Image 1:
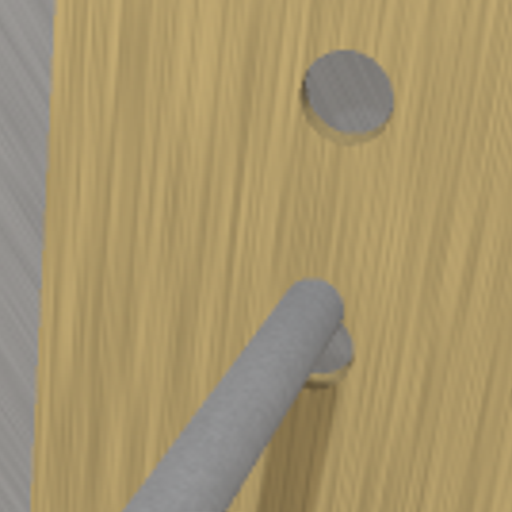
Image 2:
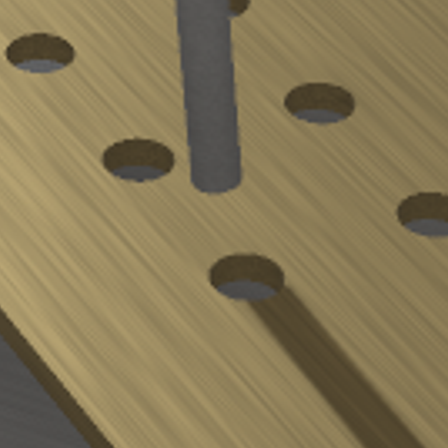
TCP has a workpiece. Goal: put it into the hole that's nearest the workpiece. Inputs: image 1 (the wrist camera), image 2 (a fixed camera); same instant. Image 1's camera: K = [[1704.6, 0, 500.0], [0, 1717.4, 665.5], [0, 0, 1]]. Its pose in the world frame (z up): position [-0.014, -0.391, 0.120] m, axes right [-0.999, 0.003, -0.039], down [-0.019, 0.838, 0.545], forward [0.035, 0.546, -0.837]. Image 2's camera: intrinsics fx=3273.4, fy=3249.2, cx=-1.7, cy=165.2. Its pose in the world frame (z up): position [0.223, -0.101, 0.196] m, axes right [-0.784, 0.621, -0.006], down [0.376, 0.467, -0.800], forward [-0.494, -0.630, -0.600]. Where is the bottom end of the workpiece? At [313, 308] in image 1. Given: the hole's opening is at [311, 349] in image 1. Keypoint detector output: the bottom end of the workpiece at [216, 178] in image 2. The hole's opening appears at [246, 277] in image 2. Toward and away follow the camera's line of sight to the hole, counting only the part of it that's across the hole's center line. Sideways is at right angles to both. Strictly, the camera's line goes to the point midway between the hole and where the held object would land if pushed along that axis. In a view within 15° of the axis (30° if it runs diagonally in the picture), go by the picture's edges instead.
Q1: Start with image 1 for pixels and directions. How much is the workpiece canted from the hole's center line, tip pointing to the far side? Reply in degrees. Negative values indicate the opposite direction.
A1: 3

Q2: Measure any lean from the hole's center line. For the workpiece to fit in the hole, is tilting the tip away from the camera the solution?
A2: No

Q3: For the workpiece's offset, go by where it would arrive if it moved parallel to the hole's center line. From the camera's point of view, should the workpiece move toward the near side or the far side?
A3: Toward the far side.

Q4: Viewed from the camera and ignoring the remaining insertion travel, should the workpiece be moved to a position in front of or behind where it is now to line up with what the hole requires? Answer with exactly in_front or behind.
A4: behind

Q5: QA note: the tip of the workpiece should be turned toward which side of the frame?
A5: Left

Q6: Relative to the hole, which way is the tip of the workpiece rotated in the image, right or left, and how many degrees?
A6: Right, 5 degrees
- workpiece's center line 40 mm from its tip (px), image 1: [213, 456]
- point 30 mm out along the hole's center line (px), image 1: [267, 479]
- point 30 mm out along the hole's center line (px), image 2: [257, 72]
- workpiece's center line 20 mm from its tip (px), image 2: [204, 39]
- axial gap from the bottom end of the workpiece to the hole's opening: 9.0 mm
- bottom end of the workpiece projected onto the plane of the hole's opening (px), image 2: [214, 238]
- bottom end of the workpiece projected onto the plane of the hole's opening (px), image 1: [325, 276]
